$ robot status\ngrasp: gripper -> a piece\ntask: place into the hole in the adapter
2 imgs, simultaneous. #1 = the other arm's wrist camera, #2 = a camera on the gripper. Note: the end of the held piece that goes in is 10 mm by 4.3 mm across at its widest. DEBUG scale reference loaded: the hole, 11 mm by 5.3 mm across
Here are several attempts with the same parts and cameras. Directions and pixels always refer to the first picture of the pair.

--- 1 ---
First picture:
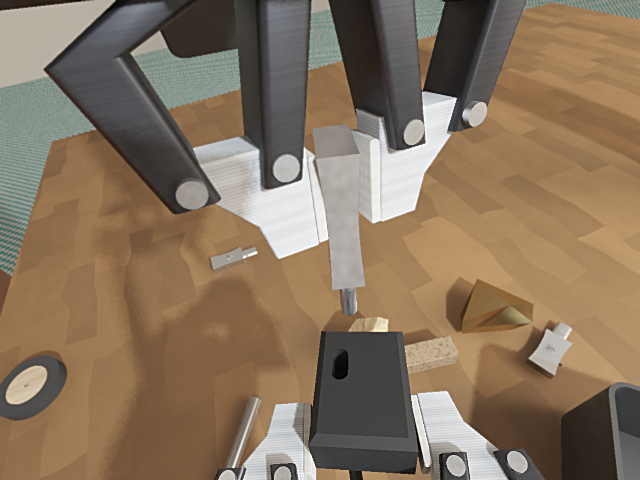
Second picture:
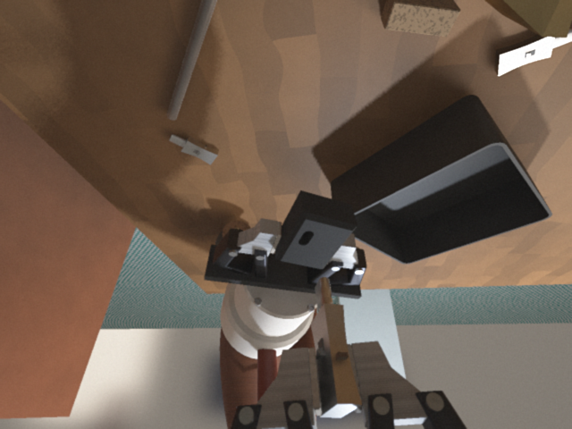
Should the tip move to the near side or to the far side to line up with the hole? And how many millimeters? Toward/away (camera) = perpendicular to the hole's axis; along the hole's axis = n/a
near side, 1.7 mm

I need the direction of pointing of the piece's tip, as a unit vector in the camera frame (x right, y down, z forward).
[0.11, 0.80, 0.58]

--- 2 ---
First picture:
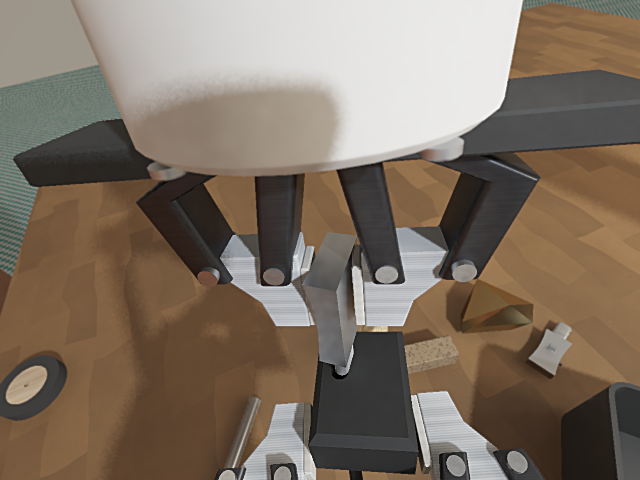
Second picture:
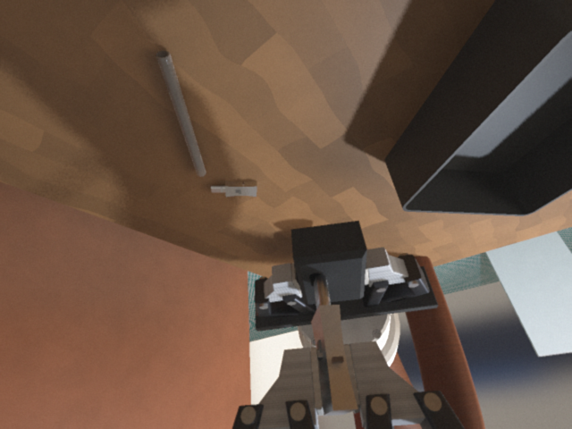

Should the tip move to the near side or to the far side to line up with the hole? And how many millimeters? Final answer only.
near side, 0.3 mm

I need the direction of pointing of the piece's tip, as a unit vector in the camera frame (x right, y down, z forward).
[0.12, 0.75, 0.65]
